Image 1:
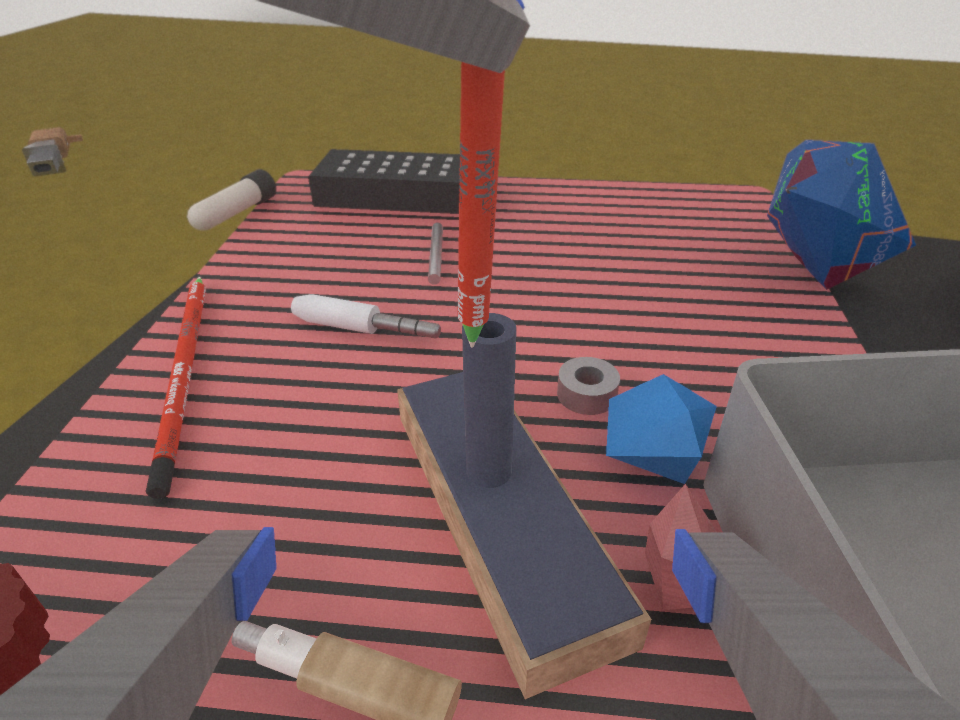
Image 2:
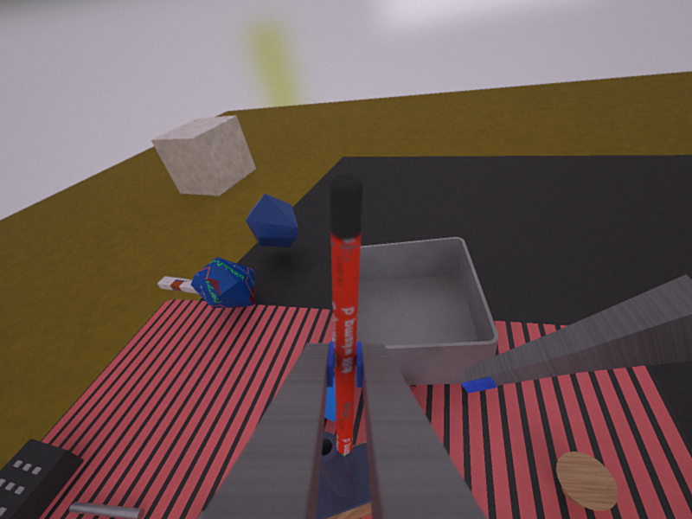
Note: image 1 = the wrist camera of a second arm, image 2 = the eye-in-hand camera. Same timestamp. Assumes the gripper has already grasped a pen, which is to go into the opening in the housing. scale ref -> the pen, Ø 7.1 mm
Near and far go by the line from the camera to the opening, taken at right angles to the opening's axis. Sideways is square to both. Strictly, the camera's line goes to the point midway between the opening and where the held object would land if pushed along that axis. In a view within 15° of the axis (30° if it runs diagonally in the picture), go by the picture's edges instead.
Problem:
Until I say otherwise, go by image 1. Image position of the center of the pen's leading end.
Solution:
[472, 346]

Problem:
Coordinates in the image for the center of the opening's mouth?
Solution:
[489, 328]

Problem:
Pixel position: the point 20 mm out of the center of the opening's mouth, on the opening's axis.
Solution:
[489, 258]

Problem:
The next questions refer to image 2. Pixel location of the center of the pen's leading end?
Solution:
[344, 455]

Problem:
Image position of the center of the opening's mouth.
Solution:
[324, 446]

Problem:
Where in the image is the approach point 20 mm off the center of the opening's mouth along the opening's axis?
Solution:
[314, 428]

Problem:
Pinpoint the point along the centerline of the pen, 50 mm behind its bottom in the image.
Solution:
[344, 399]

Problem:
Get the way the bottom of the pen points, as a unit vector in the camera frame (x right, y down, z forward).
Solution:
[-0.01, 0.79, 0.61]

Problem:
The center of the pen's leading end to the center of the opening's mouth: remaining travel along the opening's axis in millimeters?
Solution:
2.8 mm

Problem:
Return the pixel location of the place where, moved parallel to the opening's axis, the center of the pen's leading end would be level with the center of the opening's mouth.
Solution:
[345, 457]

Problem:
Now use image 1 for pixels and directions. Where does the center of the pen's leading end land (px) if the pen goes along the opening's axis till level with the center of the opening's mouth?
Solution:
[472, 355]

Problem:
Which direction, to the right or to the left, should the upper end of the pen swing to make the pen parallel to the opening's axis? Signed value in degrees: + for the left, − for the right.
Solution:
2

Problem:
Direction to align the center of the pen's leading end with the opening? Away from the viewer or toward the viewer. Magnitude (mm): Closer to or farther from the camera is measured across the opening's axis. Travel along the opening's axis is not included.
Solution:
Away, 11.3 mm

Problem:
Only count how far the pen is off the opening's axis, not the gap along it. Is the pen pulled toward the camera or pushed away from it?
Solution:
pulled

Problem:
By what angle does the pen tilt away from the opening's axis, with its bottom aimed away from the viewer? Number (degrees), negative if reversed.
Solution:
10

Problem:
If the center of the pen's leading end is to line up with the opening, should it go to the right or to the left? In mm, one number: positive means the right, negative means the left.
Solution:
4.2

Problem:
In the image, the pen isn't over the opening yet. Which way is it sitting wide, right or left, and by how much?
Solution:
Left, 4.2 mm

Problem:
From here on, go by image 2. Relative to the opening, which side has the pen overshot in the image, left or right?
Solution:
Right

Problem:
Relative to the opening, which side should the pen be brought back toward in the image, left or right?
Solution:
Left
